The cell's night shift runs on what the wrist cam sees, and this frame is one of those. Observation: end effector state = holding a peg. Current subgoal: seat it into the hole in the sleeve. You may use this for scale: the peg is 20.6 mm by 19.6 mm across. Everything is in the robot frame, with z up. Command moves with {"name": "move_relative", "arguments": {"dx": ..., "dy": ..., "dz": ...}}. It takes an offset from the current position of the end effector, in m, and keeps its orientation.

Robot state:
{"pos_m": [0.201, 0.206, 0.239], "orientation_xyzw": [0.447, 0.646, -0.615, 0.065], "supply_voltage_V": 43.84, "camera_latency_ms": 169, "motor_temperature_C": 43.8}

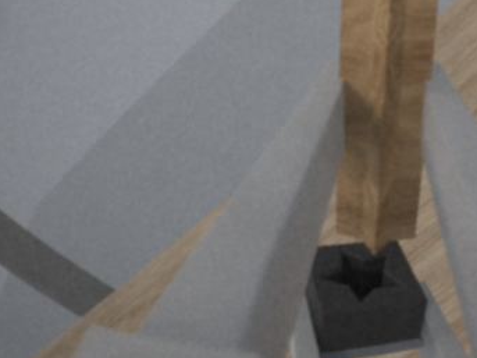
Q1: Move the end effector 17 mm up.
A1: {"name": "move_relative", "arguments": {"dx": 0.000, "dy": 0.000, "dz": 0.017}}
